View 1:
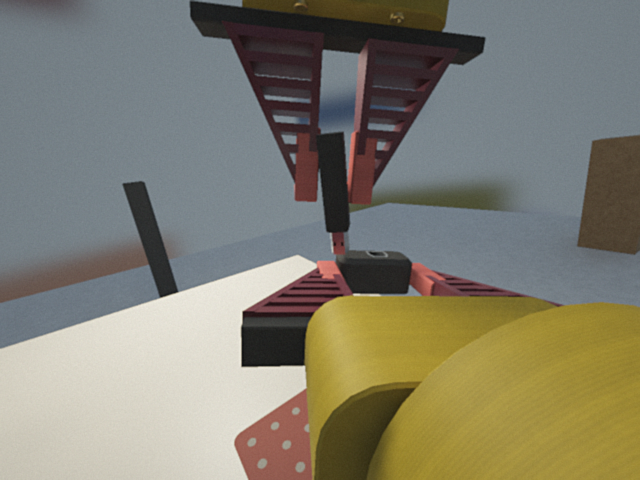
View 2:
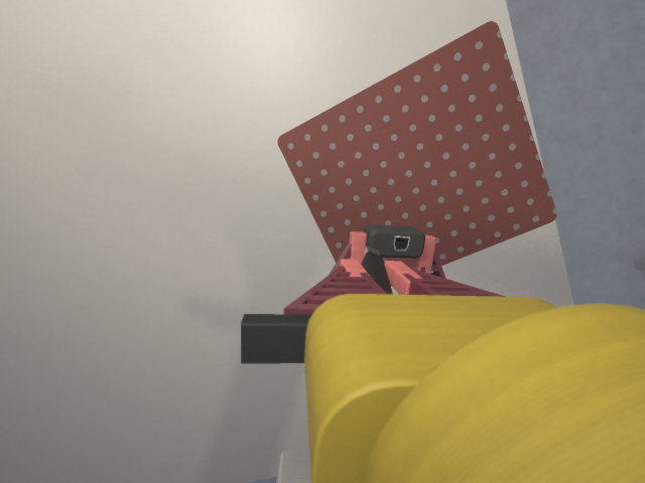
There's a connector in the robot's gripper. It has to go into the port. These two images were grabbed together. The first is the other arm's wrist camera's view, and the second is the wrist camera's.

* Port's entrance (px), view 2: (401, 243)
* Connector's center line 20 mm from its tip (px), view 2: (372, 267)
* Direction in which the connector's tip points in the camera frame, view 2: [0.09, -0.37, 0.93]
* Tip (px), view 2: (370, 253)
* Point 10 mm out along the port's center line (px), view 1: (379, 235)
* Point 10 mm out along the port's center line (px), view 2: (407, 247)
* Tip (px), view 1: (340, 251)

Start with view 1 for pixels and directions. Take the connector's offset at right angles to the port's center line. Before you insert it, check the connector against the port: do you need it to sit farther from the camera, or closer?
Farther

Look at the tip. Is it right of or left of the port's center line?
Left

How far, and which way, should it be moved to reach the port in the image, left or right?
18.2 mm right

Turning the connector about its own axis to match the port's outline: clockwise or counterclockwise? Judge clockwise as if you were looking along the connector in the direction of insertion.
Counterclockwise

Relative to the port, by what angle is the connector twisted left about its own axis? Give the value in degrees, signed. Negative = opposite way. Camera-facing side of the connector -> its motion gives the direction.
+18
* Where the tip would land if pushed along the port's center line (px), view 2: (368, 251)

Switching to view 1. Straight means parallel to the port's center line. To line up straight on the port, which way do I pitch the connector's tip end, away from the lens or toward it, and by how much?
Toward the lens, 11°

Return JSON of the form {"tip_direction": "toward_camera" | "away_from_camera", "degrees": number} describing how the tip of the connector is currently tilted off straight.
{"tip_direction": "away_from_camera", "degrees": 11}
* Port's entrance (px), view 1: (377, 254)

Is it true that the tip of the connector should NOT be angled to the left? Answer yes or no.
no

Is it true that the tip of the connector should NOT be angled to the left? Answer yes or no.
no
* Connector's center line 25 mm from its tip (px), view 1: (336, 201)
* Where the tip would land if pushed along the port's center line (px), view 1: (340, 256)

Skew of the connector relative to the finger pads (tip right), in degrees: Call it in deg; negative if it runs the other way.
+10

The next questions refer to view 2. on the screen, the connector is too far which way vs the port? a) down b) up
a

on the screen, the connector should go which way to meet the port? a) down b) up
b
